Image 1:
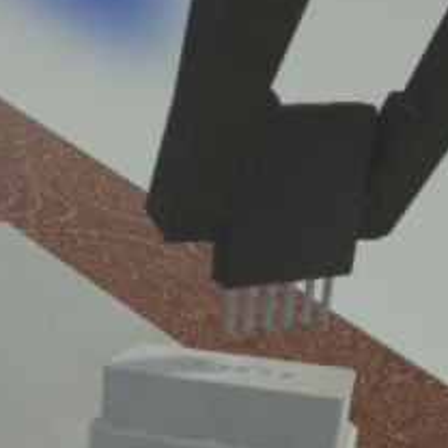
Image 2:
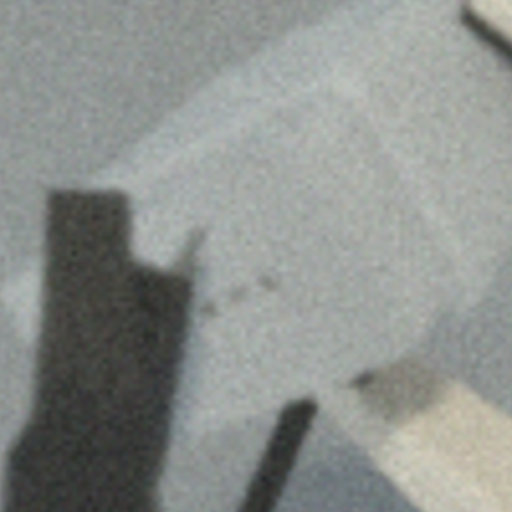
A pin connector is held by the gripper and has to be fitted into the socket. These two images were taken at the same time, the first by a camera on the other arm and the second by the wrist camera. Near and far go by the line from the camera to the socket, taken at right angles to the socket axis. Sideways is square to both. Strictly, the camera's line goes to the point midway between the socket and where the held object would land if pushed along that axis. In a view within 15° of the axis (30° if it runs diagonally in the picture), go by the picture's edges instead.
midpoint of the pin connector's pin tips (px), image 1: (277, 327)
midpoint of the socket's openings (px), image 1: (232, 368)
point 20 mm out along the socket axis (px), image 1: (252, 180)
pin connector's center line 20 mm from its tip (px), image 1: (298, 132)
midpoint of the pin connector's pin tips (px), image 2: (189, 309)
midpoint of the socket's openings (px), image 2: (195, 318)
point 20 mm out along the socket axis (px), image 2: (26, 492)
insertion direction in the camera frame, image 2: [0.53, -0.44, 0.72]
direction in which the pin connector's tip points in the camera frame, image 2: [0.43, -0.57, 0.70]
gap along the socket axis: 5 mm
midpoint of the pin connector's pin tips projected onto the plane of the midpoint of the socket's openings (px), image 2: (227, 271)
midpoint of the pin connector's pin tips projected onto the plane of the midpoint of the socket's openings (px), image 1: (271, 369)
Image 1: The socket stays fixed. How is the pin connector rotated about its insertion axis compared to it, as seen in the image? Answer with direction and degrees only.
counterclockwise 41 degrees
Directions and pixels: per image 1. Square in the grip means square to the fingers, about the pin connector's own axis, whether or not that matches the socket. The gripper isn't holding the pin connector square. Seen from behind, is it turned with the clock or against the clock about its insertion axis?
It's turned with the clock.
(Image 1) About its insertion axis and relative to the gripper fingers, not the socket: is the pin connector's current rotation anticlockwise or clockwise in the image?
clockwise
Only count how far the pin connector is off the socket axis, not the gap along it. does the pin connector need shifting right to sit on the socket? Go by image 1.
no
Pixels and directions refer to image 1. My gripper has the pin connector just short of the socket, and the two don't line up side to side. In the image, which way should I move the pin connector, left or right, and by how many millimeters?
Left, 5 mm
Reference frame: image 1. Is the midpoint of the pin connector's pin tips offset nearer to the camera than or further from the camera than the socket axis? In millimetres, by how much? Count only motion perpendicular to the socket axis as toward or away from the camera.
further, 1 mm
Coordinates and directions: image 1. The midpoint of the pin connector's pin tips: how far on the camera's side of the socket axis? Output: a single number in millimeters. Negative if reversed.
-1
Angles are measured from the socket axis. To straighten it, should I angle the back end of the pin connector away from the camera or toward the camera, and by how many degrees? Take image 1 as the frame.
Away from the camera, 9 degrees
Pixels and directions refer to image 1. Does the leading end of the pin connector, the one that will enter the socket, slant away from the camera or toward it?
away
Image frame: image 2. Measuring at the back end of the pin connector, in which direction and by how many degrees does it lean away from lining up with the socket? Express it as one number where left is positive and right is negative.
-9°
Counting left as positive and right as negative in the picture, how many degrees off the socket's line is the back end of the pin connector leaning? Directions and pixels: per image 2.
-9°
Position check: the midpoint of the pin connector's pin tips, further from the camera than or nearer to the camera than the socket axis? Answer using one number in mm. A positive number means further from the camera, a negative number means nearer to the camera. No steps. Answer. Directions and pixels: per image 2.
-5
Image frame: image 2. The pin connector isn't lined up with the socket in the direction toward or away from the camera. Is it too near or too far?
Too near
